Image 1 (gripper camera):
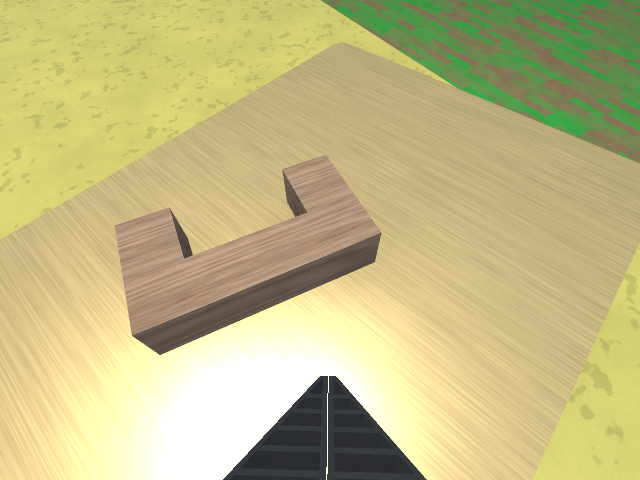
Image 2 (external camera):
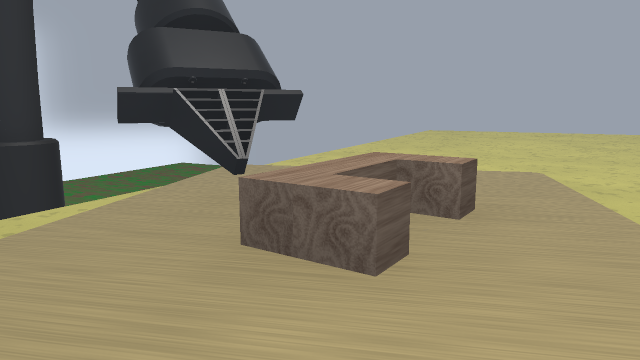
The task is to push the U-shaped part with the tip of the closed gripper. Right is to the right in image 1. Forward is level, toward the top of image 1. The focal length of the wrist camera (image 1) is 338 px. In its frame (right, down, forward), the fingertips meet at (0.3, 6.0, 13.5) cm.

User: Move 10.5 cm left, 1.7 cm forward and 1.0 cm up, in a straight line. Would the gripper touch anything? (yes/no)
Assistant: no
